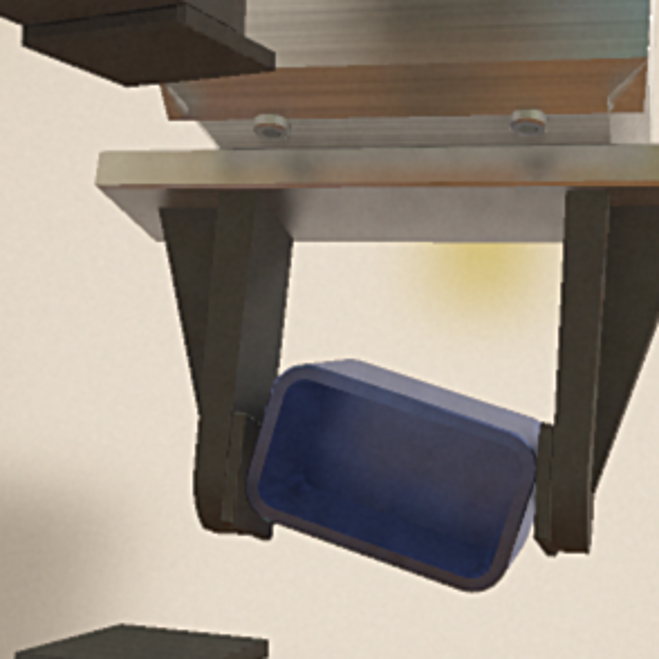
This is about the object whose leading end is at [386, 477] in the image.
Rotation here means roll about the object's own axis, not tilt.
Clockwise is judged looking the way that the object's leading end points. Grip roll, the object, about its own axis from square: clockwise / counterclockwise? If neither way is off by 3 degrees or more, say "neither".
Counterclockwise
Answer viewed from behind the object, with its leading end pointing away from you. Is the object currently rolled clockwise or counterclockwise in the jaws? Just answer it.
Counterclockwise
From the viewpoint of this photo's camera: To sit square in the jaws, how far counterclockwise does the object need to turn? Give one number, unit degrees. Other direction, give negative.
+17
